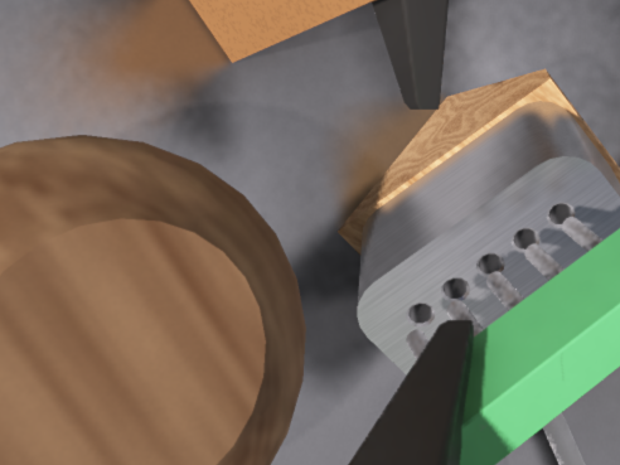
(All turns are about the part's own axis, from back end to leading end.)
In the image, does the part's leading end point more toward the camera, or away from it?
Away
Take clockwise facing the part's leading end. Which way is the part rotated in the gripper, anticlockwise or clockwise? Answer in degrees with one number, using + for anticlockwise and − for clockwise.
-29
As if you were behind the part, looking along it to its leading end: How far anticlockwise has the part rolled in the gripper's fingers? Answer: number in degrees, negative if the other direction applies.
29
